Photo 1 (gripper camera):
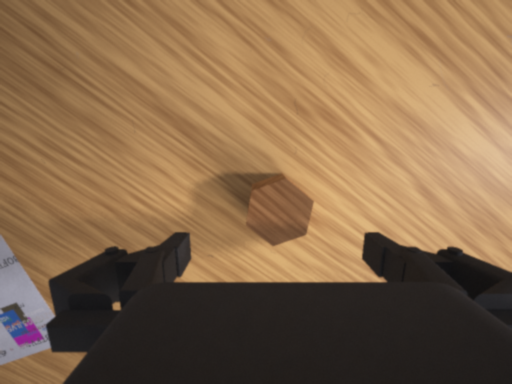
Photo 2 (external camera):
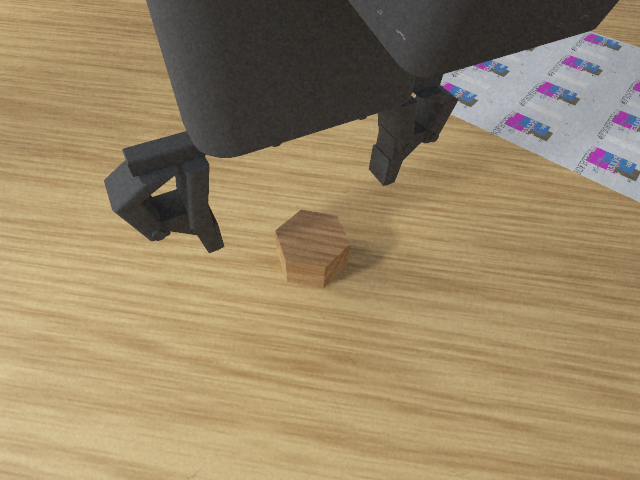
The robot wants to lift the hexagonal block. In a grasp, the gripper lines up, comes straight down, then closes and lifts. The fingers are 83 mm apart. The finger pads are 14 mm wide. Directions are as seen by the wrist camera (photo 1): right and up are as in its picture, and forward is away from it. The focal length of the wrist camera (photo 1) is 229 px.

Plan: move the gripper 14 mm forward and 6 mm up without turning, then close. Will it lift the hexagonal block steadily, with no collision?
Yes.
